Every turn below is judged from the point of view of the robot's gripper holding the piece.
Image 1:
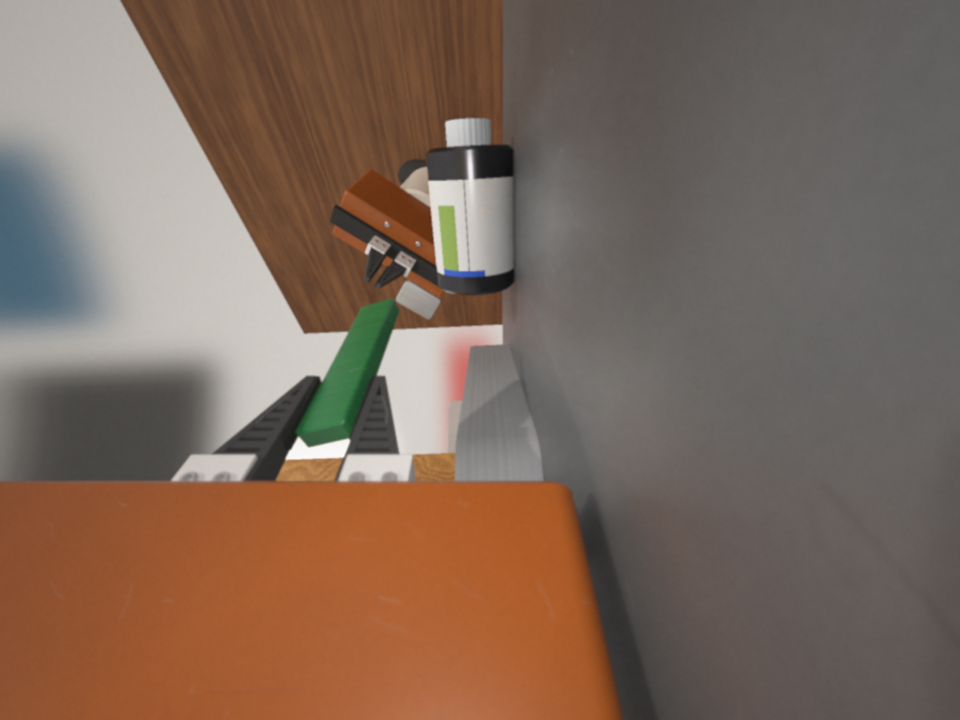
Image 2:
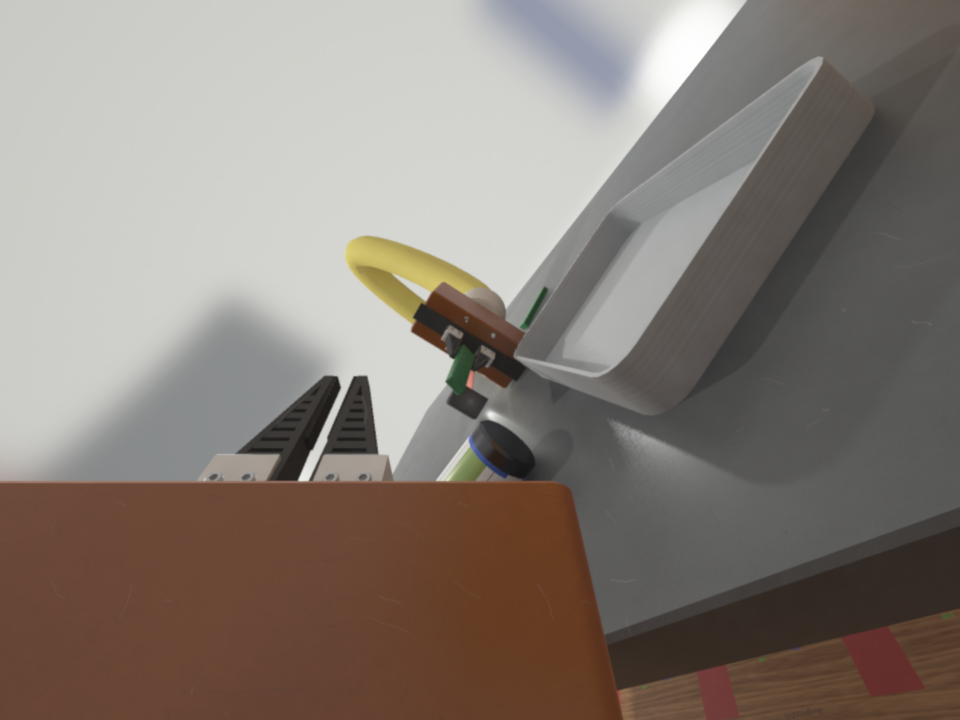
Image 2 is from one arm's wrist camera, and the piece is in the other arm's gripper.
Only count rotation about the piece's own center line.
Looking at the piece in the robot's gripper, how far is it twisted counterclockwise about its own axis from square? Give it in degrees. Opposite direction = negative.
17
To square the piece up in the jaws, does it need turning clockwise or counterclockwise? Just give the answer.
Clockwise
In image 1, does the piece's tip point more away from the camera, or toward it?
Away
